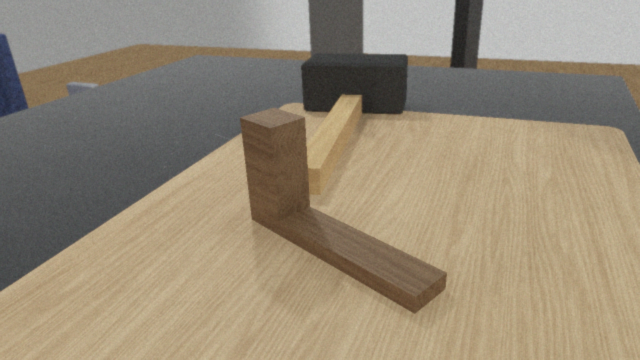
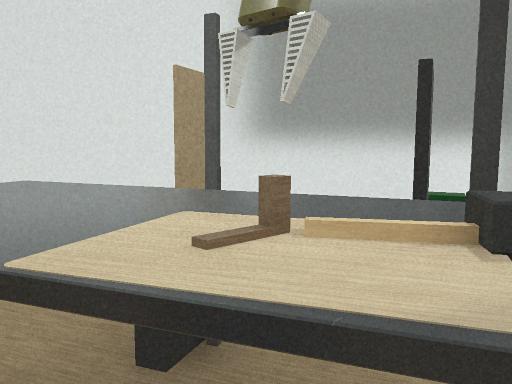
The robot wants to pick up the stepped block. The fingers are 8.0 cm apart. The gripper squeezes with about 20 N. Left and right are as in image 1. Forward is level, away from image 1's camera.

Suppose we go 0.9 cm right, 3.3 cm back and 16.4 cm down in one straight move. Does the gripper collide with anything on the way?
Yes.
